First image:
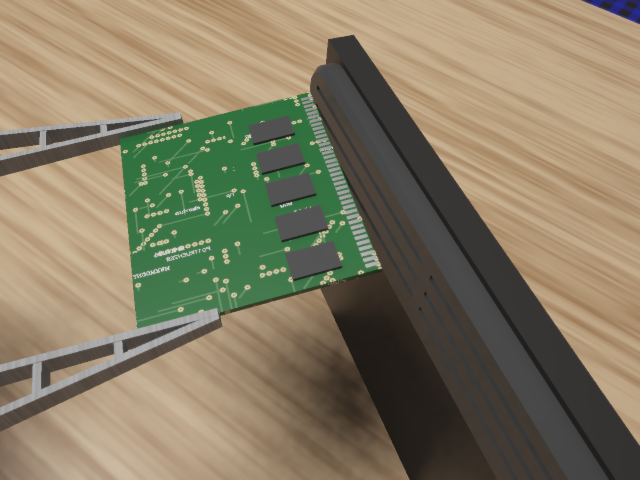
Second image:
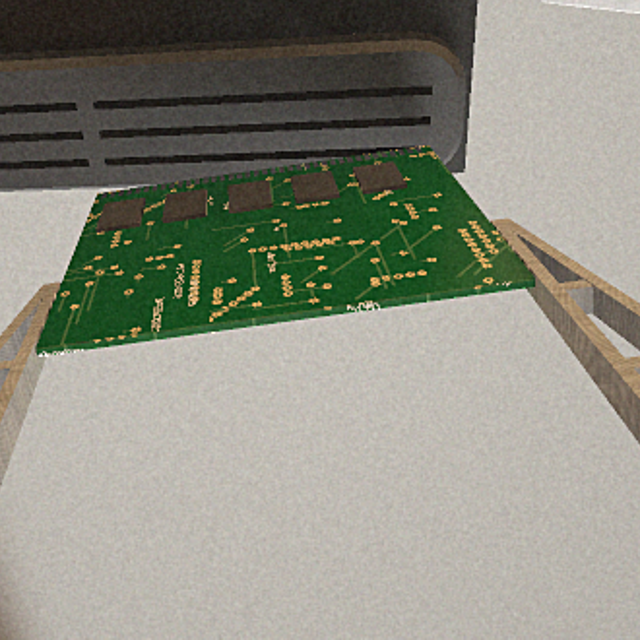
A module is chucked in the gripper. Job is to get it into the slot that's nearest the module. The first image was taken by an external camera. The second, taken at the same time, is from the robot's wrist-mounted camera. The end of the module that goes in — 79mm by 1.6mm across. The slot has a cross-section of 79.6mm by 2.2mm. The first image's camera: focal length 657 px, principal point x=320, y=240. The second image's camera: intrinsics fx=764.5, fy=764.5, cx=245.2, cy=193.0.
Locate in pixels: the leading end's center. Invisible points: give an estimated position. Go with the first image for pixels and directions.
x=342, y=170
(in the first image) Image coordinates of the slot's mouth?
x=364, y=166
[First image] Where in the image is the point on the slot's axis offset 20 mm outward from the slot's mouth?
x=303, y=180
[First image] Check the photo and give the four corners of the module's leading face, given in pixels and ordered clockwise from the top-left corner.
x=311, y=94, x=380, y=262, x=380, y=266, x=312, y=98
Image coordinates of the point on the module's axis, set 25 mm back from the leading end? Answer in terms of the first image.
x=262, y=191
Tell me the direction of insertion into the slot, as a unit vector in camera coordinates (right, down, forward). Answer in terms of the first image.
[0.93, -0.25, 0.28]
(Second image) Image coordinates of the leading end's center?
x=262, y=172
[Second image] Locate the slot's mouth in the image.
x=263, y=156
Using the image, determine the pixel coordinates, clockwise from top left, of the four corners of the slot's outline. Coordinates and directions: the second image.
x=108, y=158, x=424, y=146, x=424, y=154, x=110, y=165
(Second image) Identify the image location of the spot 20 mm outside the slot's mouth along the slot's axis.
x=258, y=199
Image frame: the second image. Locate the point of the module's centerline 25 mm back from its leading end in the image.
x=268, y=214
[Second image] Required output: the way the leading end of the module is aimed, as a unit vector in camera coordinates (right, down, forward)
[-0.03, -0.37, 0.93]
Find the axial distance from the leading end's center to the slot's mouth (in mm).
7.4
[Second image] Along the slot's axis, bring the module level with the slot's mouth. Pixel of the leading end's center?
x=264, y=156
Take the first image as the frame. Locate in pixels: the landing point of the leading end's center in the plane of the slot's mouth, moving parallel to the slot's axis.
x=364, y=165
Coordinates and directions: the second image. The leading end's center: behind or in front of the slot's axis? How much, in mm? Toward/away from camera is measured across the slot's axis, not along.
0.2 mm behind
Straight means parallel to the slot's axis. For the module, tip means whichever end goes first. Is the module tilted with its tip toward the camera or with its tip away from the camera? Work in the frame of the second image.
It's tilted 10° with its tip away from the camera.
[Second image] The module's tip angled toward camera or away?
away
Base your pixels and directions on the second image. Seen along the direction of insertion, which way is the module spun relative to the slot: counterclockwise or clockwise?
It's spun counterclockwise.
